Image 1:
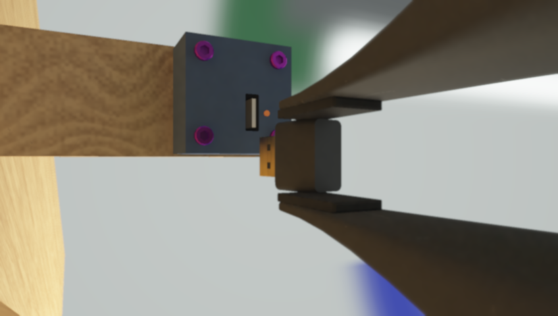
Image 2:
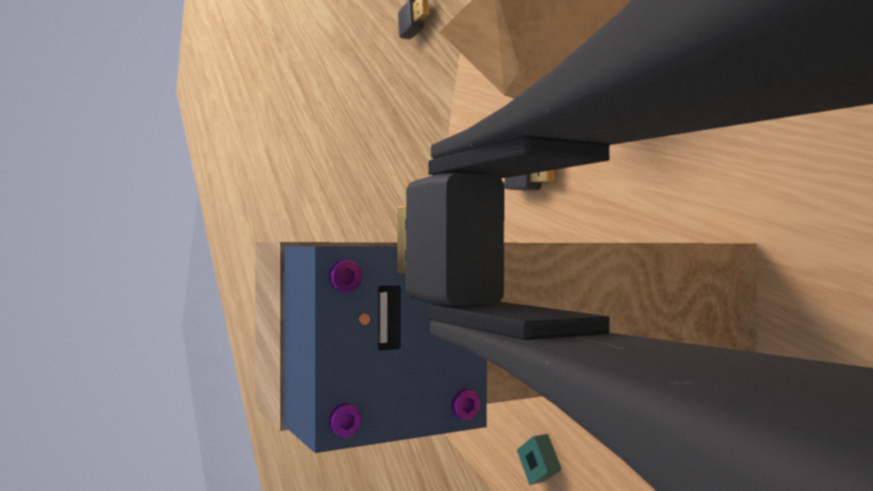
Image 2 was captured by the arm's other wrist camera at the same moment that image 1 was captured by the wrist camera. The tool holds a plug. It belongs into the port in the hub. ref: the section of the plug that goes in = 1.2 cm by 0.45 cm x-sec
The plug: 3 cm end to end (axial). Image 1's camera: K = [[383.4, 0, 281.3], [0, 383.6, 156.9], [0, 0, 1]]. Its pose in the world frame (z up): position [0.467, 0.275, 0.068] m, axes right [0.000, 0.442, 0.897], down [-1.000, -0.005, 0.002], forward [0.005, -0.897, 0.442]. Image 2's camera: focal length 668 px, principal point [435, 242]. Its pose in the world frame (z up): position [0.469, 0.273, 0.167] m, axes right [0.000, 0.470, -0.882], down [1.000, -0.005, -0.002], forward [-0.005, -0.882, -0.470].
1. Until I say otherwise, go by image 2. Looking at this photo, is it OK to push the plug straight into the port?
Not yet. Tilt the plug's tail end 8° further from the camera, pivoting on its tip. Shift the plug 14.5 mm toward the bottom of the picture and 2.3 mm further from the camera. Then guide it straight in.
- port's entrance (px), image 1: [252, 112]
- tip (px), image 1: [265, 156]
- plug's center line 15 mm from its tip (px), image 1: [293, 156]
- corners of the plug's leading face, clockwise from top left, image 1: [259, 137], [271, 137], [271, 175], [259, 176]
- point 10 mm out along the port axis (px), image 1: [264, 109]
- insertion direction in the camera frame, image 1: [-0.44, 0.00, 0.90]
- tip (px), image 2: [409, 240]
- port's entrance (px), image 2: [389, 317]
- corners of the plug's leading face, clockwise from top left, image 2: [397, 206], [421, 207], [420, 273], [396, 274]
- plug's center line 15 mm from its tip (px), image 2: [438, 239]
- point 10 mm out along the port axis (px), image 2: [412, 323]
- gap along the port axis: 9.6 mm
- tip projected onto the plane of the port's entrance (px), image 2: [387, 240]
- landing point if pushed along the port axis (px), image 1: [253, 156]
